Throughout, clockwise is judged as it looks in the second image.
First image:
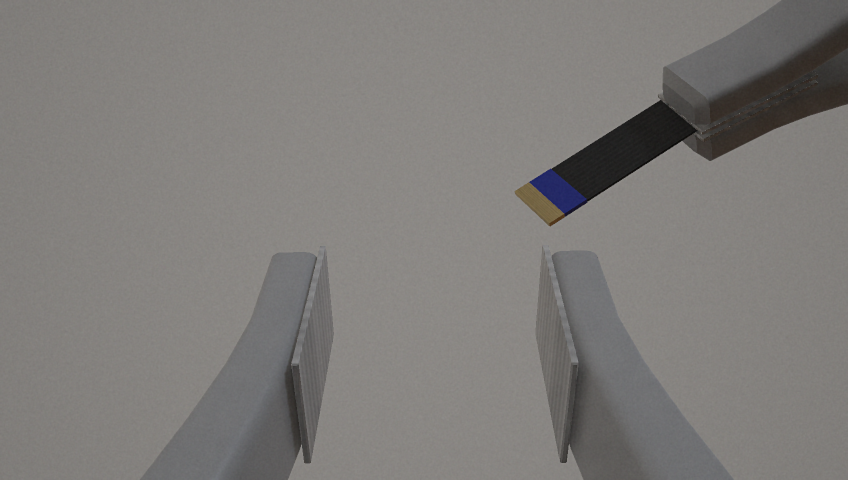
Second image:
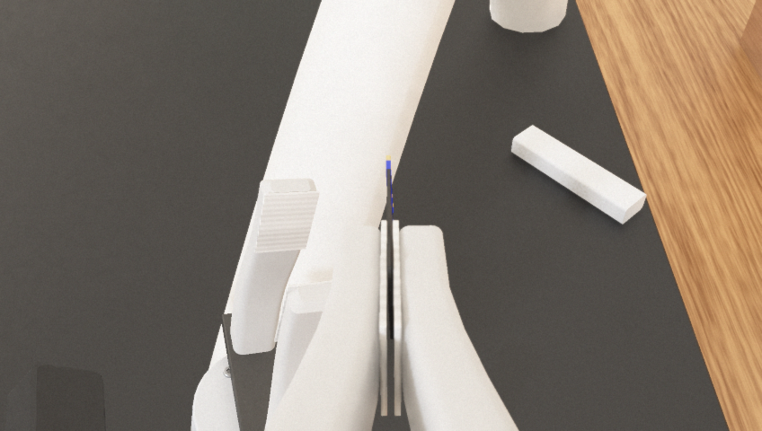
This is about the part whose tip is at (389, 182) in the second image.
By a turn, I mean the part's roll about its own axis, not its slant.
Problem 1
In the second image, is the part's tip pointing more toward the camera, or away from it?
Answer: away
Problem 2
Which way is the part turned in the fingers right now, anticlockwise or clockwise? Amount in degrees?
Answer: 2° anticlockwise
